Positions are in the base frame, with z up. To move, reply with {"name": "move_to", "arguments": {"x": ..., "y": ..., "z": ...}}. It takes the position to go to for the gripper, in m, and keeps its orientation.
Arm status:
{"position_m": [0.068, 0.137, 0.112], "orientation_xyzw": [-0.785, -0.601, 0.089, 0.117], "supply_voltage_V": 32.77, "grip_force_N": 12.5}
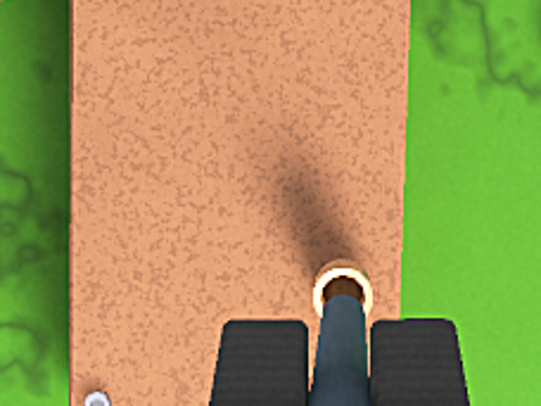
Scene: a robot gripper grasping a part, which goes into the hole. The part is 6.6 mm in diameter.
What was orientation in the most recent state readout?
[-0.785, -0.601, 0.089, 0.117]
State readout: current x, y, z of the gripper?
[0.068, 0.137, 0.112]
